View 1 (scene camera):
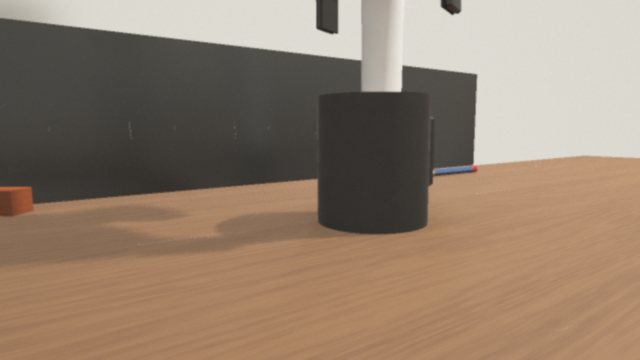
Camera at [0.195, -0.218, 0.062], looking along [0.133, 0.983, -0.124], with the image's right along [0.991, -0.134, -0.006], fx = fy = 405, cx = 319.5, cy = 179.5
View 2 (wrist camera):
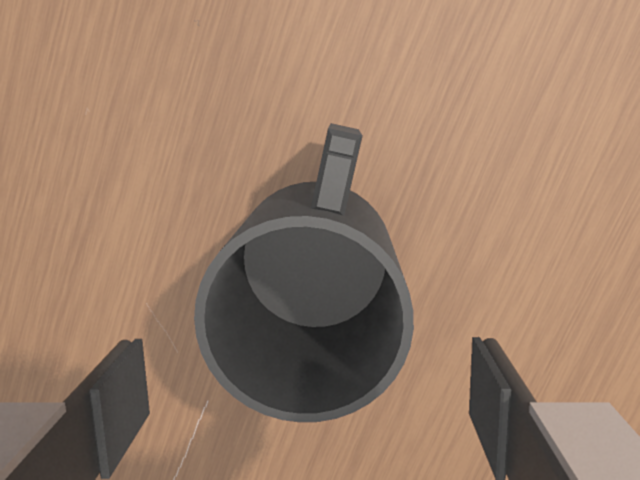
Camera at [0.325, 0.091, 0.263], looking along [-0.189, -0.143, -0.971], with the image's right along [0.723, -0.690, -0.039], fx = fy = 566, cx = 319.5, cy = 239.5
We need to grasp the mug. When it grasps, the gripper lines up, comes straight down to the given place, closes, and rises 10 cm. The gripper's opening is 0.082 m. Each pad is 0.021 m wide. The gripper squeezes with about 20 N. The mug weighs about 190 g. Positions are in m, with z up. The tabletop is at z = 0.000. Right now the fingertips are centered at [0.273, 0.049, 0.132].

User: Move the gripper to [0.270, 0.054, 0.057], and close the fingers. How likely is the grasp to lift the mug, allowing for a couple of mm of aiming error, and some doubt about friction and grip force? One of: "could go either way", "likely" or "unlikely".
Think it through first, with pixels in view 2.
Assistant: Open fingertips: [197, 281] and [411, 279]
Their height above the table: 0.057 m
Way in: clear.
The fingers overlap it by 0.027 m from their tips.
Width at the pads: 0.074 m
Once gripped, the pads press on it head-on.
Weight: about 190 g
Center of mass: [314, 267], 0.001 m horizontally from the middle of where it's gripped
The pads can hold that.
Answer: likely
